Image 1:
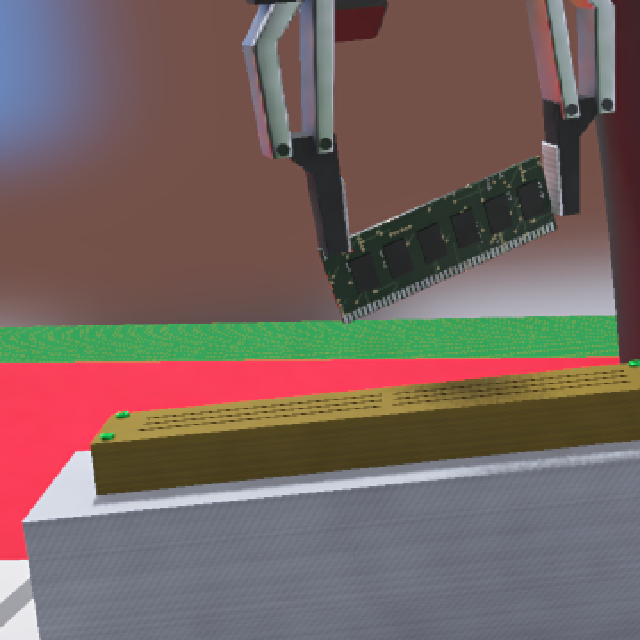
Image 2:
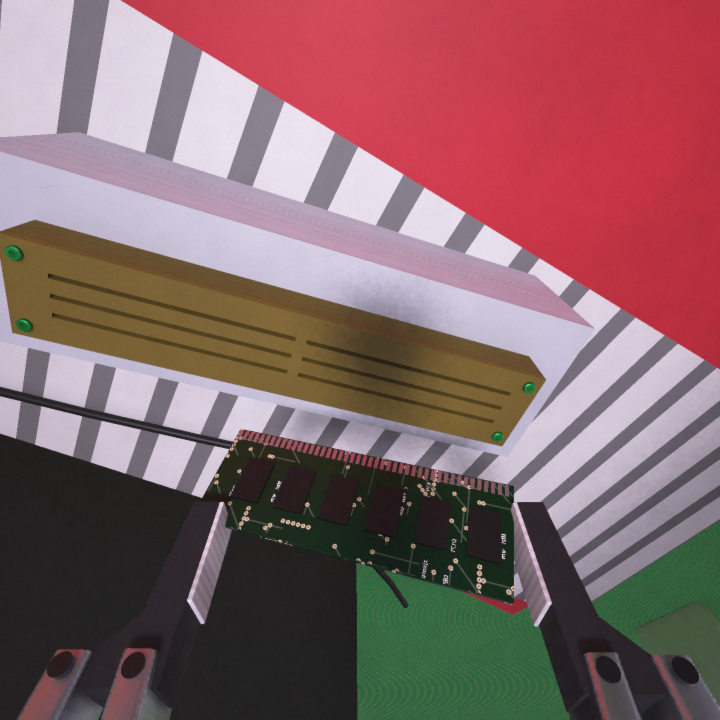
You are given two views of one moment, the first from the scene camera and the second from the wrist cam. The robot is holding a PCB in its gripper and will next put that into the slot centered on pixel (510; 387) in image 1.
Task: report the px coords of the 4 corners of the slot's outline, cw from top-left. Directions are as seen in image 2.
(307, 357), (498, 405), (496, 409), (306, 361)
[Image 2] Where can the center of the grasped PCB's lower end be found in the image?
(367, 456)
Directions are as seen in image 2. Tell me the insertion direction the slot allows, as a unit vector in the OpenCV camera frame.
[-0.01, -0.52, 0.85]
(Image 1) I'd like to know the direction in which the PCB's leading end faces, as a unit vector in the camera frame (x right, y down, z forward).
[0.24, 0.84, 0.48]
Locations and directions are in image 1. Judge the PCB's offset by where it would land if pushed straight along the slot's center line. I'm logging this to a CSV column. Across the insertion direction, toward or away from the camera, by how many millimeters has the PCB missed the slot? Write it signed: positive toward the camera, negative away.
2.3
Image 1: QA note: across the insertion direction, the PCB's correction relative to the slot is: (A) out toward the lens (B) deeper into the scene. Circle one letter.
B
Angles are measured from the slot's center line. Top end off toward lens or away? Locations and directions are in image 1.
toward
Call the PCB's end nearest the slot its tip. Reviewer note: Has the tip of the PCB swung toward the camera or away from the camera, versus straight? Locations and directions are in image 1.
The tip has swung 19° away from the camera.
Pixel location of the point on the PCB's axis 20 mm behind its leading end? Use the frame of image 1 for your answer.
(439, 230)
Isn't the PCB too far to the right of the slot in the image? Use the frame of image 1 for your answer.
No
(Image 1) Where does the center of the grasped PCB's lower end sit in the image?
(452, 275)
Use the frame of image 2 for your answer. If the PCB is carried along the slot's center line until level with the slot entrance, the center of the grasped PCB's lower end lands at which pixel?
(364, 377)
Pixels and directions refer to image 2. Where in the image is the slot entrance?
(406, 384)
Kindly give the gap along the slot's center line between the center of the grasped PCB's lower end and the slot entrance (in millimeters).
46.1
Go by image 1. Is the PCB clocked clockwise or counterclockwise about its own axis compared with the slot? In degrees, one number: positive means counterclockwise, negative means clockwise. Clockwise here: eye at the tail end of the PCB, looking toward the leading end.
18
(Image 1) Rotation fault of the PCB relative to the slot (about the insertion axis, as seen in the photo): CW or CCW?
CCW
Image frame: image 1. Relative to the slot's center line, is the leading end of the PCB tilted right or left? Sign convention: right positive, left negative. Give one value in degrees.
10
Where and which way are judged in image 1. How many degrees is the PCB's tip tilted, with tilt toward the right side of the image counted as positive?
10°
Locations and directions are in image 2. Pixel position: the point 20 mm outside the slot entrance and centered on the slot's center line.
(412, 414)
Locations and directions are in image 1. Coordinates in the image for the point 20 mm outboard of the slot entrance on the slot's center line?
(506, 337)
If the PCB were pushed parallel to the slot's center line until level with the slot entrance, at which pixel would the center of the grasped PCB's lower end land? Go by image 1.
(463, 393)
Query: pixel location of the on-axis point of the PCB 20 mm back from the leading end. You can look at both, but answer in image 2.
(350, 514)
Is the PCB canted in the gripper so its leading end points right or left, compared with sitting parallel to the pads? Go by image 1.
right
